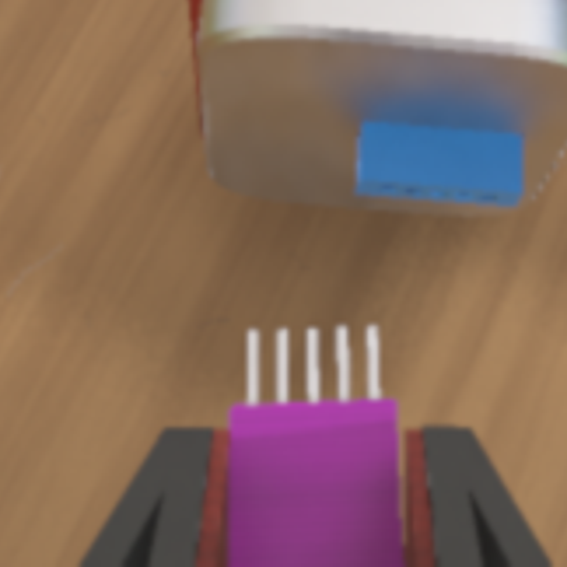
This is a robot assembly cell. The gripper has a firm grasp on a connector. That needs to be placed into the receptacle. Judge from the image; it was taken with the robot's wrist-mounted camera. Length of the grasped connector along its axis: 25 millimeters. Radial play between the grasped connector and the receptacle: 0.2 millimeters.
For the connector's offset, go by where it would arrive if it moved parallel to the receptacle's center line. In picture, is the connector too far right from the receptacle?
No

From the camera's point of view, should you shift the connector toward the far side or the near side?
The far side

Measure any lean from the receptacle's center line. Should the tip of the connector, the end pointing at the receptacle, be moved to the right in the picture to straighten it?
Yes

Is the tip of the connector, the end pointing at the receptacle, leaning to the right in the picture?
No
